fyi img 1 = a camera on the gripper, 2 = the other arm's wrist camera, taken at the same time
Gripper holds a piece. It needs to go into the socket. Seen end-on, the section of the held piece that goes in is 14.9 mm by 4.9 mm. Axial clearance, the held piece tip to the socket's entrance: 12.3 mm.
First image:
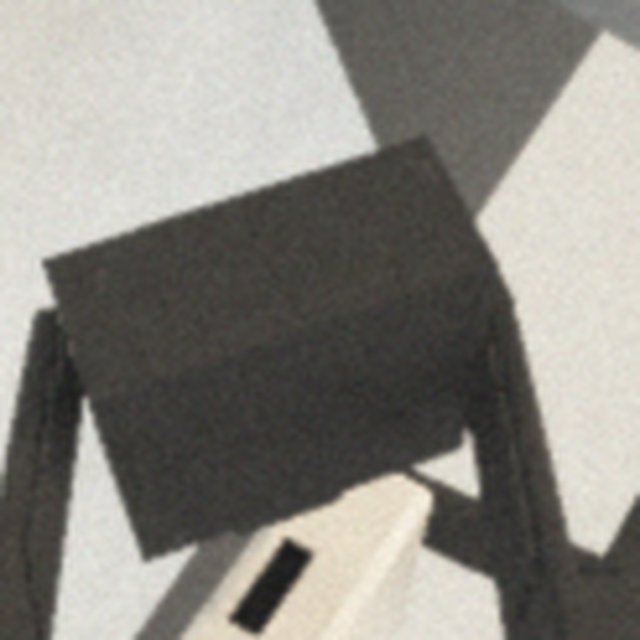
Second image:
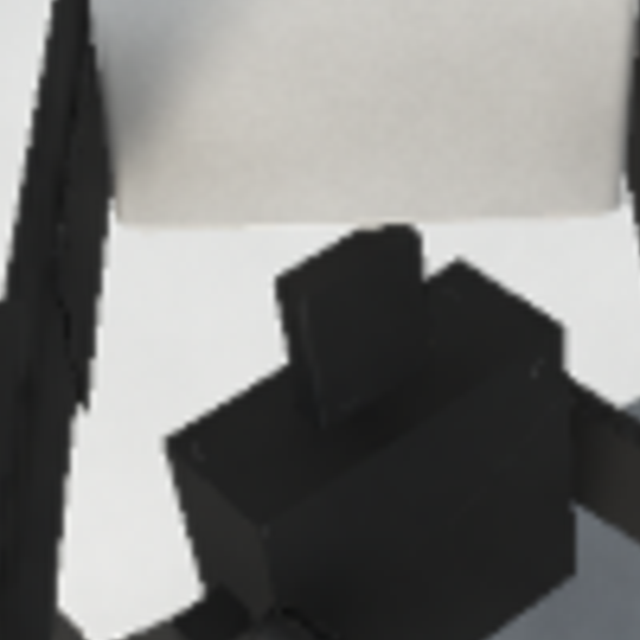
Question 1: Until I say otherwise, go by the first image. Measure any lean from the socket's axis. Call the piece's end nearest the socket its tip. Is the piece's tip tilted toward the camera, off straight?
No.
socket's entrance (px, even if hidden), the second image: (409, 159)
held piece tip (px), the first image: (284, 504)
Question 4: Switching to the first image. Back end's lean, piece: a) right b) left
b
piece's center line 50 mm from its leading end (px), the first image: (270, 296)
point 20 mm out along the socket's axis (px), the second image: (409, 327)
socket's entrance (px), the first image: (272, 586)
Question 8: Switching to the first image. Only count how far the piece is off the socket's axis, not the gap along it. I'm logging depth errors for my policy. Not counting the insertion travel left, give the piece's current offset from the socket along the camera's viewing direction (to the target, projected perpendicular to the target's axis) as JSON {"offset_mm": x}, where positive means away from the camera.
{"offset_mm": 6.0}
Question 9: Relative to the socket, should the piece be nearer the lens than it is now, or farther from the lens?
Nearer
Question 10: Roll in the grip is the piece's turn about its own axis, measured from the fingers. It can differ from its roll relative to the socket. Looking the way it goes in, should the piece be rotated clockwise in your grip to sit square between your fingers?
Yes
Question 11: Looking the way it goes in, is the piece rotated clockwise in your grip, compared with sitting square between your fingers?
No
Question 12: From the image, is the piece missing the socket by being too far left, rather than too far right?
No
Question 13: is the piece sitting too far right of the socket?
yes
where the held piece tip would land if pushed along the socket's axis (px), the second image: (344, 148)
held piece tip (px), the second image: (347, 253)
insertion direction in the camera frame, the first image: [0.03, 0.51, 0.86]
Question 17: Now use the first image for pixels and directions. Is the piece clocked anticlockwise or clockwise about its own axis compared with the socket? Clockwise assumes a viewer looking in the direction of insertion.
clockwise
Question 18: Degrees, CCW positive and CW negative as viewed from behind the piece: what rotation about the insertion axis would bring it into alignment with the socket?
37°
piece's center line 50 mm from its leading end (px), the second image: (398, 592)
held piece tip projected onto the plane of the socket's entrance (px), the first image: (282, 546)
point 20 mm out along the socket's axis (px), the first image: (274, 517)
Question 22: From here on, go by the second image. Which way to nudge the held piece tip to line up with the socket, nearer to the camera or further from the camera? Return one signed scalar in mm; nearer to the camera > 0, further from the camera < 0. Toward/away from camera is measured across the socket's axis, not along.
+1.8
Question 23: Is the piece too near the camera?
No
